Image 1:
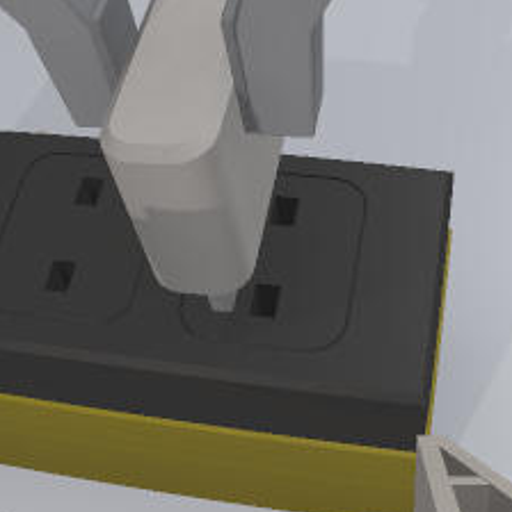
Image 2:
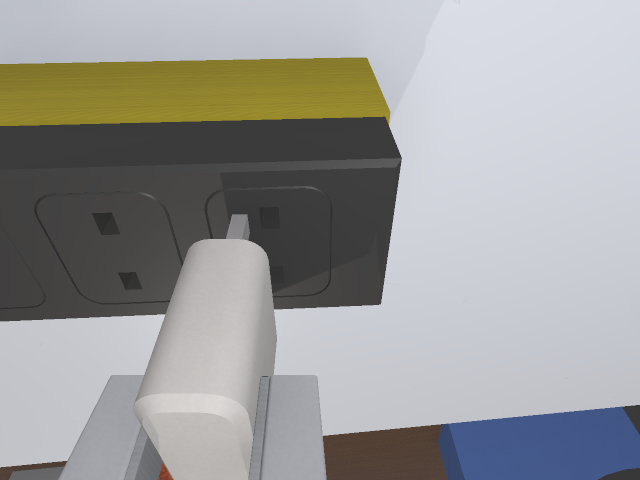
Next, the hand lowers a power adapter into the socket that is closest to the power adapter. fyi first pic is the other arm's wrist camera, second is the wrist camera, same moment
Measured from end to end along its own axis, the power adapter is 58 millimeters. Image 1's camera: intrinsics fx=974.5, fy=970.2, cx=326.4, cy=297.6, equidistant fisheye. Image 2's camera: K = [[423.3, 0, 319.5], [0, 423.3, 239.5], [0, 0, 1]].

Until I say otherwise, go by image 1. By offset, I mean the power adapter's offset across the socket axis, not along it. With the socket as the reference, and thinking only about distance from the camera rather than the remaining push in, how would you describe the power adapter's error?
Further from the camera than the target
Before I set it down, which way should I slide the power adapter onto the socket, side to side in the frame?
Right
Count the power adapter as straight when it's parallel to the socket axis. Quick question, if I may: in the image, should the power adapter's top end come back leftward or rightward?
It should come back 3° rightward.
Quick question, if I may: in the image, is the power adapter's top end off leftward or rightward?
It is off 3° leftward.
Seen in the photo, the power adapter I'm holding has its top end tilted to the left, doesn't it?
Yes
